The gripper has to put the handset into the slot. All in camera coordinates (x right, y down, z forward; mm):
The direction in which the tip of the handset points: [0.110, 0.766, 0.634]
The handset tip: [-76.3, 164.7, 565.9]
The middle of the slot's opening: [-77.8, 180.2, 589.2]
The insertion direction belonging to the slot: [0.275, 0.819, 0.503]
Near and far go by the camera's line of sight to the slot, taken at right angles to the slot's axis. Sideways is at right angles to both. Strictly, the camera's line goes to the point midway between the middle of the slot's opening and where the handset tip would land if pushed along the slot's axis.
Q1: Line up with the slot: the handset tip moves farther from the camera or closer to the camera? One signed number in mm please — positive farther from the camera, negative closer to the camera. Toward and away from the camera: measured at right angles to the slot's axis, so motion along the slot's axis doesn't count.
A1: 14
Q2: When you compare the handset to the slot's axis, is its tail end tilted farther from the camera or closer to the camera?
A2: Closer
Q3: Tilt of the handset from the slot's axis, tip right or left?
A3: Left
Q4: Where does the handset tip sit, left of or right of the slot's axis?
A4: Right
